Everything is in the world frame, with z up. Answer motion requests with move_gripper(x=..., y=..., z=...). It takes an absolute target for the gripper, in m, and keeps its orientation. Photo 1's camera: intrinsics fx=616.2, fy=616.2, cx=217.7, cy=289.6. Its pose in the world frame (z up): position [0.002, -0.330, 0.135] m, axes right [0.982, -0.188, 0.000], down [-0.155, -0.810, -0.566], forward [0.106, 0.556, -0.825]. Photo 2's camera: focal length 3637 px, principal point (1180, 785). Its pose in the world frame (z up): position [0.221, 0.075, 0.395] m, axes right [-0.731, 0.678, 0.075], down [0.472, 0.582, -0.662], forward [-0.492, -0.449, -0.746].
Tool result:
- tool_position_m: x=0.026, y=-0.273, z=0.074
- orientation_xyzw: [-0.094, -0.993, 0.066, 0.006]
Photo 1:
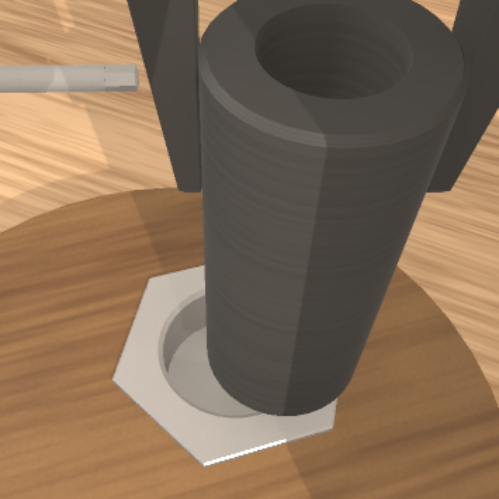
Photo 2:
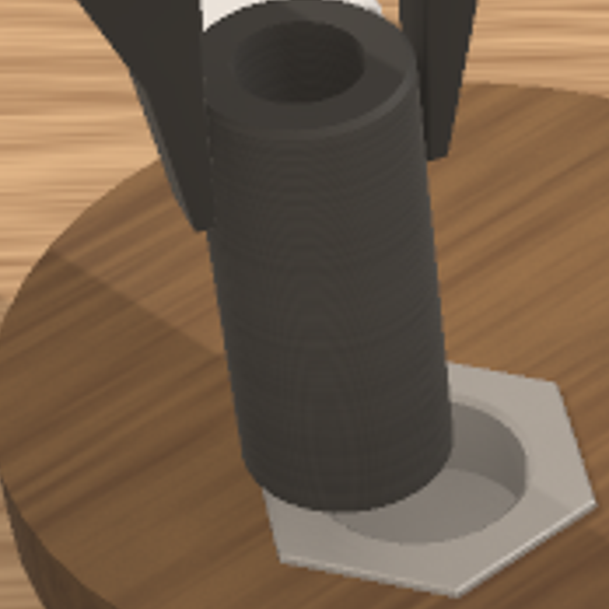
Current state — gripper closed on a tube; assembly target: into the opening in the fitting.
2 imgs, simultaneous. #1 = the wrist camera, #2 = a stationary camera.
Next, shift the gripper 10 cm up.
move_gripper(x=0.026, y=-0.273, z=0.174)

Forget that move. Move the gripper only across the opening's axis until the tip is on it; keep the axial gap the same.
move_gripper(x=0.017, y=-0.268, z=0.074)
